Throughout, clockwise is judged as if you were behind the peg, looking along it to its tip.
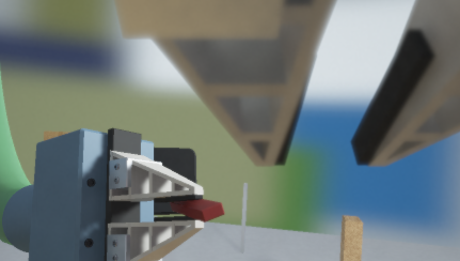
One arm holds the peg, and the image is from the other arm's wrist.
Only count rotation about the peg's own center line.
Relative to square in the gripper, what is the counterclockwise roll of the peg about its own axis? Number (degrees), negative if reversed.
-19

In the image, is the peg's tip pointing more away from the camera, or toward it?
toward
